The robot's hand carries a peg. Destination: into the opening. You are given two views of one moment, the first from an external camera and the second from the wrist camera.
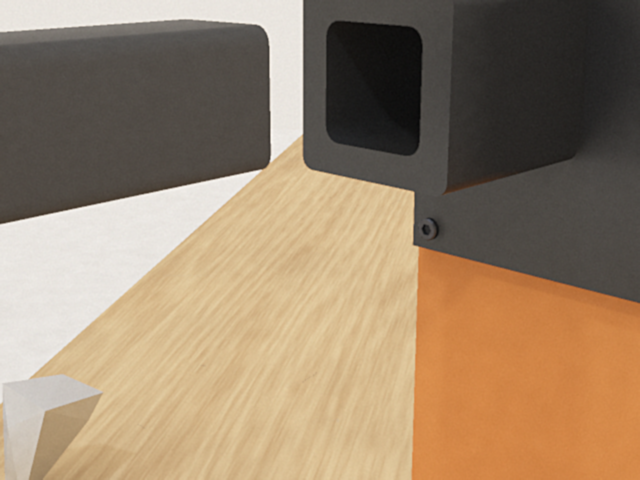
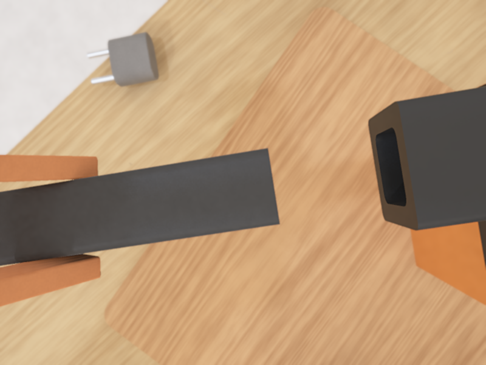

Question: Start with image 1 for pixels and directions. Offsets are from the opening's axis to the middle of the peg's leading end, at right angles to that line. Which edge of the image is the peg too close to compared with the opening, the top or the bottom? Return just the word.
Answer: top
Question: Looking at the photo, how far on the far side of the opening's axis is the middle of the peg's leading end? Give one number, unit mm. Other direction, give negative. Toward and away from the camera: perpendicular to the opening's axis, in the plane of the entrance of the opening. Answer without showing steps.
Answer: -0.5
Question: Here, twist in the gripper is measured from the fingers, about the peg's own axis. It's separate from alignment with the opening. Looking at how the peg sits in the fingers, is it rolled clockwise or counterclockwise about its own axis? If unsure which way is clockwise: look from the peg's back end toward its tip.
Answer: Counterclockwise
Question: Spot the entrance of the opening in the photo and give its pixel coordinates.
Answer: (371, 87)
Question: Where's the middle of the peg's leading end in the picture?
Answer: (221, 93)
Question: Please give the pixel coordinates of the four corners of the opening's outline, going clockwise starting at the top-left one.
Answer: (326, 19), (423, 26), (419, 158), (325, 141)
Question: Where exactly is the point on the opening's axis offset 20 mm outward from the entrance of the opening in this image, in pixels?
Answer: (298, 98)
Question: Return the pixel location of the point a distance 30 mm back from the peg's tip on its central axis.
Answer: (68, 114)
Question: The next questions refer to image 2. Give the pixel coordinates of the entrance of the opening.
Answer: (389, 168)
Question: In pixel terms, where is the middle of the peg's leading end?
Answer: (274, 186)
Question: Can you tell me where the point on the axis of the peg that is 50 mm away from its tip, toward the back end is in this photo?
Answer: (126, 209)
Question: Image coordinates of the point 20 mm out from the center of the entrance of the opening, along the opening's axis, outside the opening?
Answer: (328, 177)
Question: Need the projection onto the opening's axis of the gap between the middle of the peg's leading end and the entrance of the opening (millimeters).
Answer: 38.1 mm
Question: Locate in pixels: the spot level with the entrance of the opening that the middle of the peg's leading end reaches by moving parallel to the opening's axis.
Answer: (392, 167)
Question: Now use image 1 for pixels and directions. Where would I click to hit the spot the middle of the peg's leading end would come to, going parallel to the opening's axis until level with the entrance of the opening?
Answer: (371, 72)
